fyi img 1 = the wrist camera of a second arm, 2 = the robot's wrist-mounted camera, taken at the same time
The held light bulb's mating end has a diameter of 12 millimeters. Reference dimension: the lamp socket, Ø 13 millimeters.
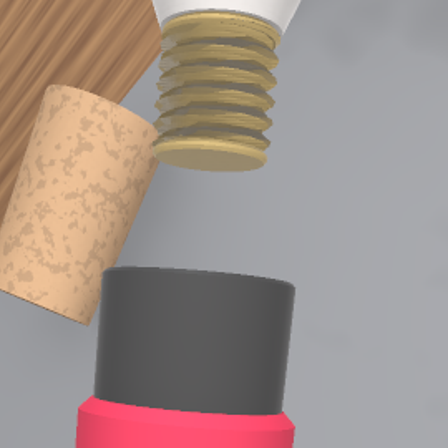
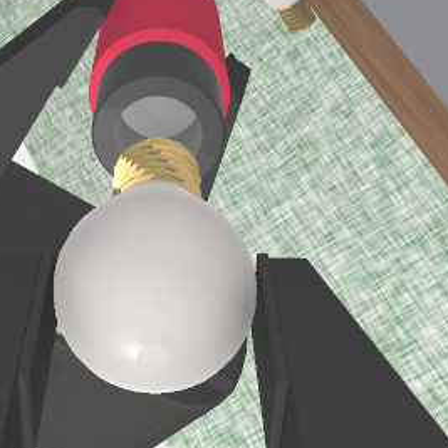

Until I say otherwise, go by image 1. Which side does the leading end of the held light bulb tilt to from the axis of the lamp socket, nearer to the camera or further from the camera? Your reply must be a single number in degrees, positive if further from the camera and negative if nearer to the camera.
0
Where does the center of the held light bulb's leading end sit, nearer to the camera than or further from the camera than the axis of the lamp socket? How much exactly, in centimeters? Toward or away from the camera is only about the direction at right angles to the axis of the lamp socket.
0.00 cm
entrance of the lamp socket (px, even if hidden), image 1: [198, 277]
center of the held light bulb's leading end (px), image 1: [209, 161]
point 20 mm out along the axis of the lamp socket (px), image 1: [217, 68]
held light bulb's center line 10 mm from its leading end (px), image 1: [219, 53]
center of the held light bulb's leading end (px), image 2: [157, 174]
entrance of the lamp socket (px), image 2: [158, 136]
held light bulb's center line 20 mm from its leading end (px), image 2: [155, 258]
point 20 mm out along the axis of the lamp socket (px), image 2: [156, 207]
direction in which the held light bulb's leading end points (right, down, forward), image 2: [0.03, -0.51, 0.86]
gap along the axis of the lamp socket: 1.14 cm
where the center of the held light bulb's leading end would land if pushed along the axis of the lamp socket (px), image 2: [158, 136]
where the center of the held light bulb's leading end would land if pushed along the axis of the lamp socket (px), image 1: [198, 277]
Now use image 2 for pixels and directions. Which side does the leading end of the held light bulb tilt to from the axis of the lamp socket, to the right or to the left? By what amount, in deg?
0 deg
